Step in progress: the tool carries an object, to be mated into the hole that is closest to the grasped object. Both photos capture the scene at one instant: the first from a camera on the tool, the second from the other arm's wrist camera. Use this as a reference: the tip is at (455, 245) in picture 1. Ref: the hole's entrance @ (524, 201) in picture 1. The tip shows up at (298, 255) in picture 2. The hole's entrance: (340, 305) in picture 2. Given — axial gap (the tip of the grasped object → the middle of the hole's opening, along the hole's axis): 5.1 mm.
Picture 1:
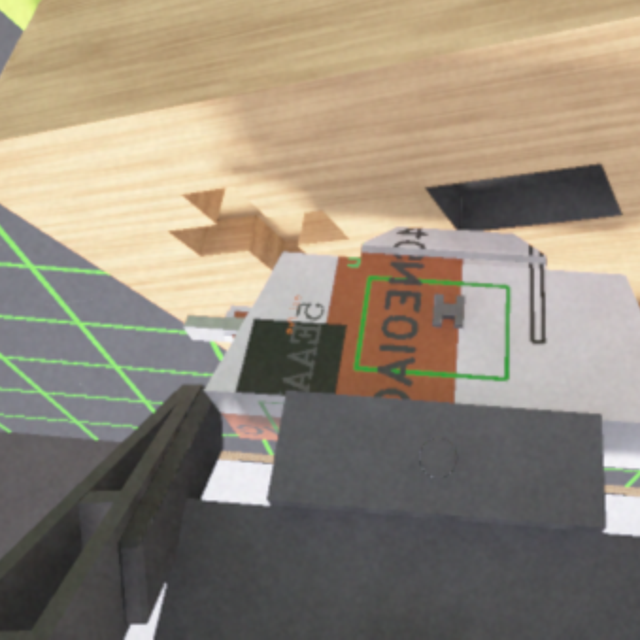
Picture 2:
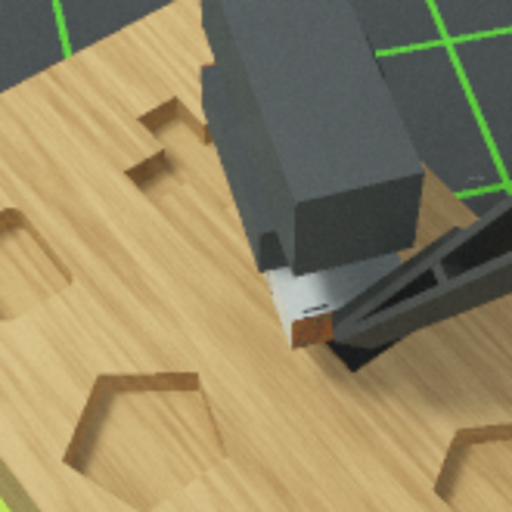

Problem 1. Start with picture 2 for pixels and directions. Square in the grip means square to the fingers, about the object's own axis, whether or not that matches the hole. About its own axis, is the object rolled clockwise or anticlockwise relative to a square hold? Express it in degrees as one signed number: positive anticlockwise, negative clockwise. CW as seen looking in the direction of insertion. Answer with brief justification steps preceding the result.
Across its tip, its midline runs from (273, 261) to (322, 249)
Square in the fingers, that would run from (273, 261) to (322, 249)
So it's rolled about 0°
=> 0
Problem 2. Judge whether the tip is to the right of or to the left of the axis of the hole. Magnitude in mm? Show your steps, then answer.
Tip at (298, 255), hole at (340, 305)
Gap along the axis ≈ 5.1 mm
Pushed straight in, it lands at (297, 270)
Its miss has a component of 44.1 px to the left
Scale that way ≈ 5.17 px/mm
Offset = 44.1 / 5.17 = 8.5 mm
=> 8.5 mm left
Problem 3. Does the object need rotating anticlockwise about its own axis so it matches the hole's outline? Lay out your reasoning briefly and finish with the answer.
Across its tip, its midline runs from (273, 261) to (322, 249)
Matched to the hole, that would run from (277, 268) to (318, 242)
So it's rolled about 21° clockwise
=> yes
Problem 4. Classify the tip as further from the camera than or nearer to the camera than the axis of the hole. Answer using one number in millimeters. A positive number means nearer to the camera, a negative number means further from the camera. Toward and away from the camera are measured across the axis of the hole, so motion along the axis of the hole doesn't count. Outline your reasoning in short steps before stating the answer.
Picture 2: tip at (298, 255), hole at (340, 305)
Picture 1: tip at (455, 245), hole at (524, 201)
Let g be the gap along the axis, d the offset away from picture 2's camera, and s the offset to the right in picture 2
s ≈ -8.5 mm
In picture 2 it looks 8.9 mm out along the axis: 0.53 g + 0.85 d + 0.02 s = 8.9
In picture 1 it looks 6.8 mm out along the axis: 0.87 g - 0.21 d - 0.45 s = 6.8
Solving: g = 5.2 mm, d = 7.4 mm
=> -7.4
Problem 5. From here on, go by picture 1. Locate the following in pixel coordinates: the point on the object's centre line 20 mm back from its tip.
(446, 379)
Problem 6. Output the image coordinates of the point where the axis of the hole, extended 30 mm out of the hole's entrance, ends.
(522, 410)
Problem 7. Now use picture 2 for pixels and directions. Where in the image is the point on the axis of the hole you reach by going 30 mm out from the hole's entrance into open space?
(347, 215)
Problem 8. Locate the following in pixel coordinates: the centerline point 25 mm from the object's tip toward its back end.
(300, 177)
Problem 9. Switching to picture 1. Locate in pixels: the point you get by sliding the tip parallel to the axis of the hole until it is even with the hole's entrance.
(457, 215)
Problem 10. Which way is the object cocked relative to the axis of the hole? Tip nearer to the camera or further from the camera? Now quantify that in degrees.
0°
